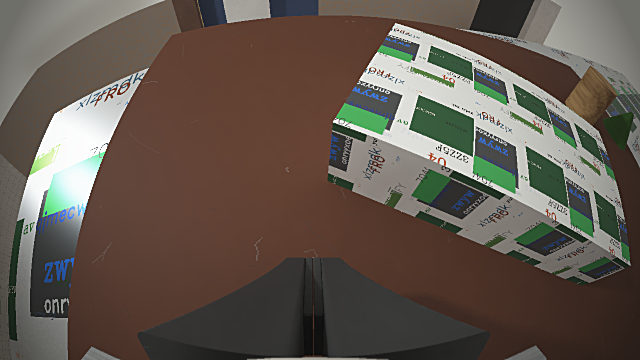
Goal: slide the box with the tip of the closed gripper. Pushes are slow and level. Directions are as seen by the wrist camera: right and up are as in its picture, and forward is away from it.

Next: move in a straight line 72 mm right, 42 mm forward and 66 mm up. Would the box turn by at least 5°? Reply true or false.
true
